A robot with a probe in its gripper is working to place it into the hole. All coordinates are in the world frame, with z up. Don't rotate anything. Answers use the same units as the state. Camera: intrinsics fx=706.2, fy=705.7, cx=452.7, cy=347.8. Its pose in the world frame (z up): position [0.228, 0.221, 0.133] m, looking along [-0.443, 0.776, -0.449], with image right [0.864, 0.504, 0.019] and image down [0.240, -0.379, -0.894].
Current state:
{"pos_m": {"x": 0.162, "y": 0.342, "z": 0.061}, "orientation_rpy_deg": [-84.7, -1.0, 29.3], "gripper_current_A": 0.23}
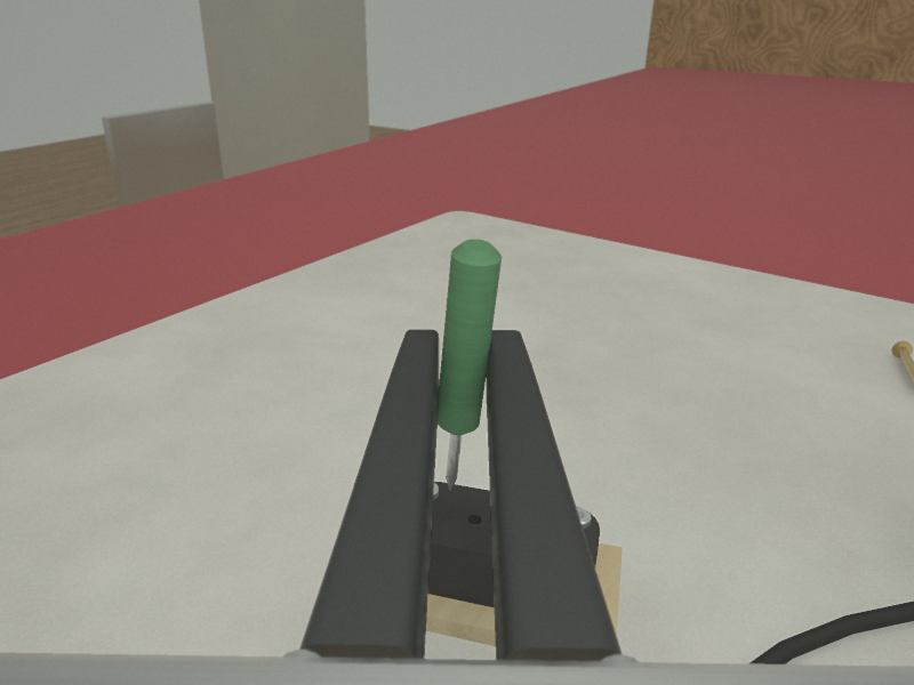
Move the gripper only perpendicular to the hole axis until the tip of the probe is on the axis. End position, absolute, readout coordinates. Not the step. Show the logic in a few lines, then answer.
Now at {"x": 0.162, "y": 0.342, "z": 0.061}
Move by {"x": 0.006, "y": 0.001, "z": 0.000}
x: 0.162 + 0.006 = 0.168
y: 0.342 + 0.001 = 0.343
z: 0.061 + 0.000 = 0.061
So: {"x": 0.168, "y": 0.343, "z": 0.061}
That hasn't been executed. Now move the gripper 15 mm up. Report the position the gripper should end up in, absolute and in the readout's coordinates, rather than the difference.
{"x": 0.162, "y": 0.342, "z": 0.076}
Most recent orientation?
[-84.7, -1.0, 29.3]
